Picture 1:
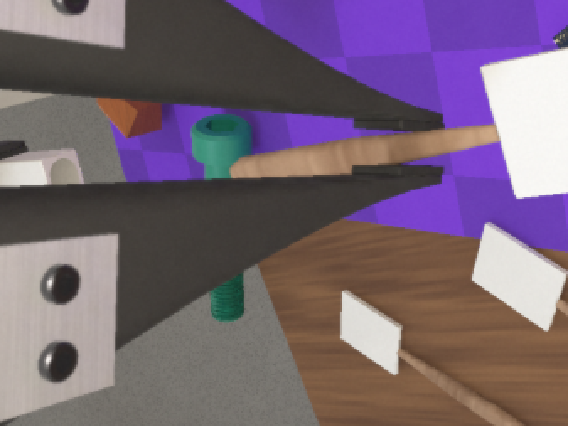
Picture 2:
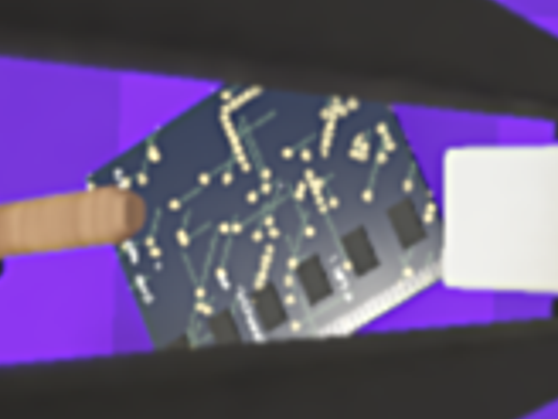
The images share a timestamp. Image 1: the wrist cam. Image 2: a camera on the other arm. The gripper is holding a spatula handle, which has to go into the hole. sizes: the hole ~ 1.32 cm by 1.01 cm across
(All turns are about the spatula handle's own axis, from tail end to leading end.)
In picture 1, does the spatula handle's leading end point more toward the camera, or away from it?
away
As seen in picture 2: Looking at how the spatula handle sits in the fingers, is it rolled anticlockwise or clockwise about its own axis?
clockwise
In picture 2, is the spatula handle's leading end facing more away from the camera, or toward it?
toward
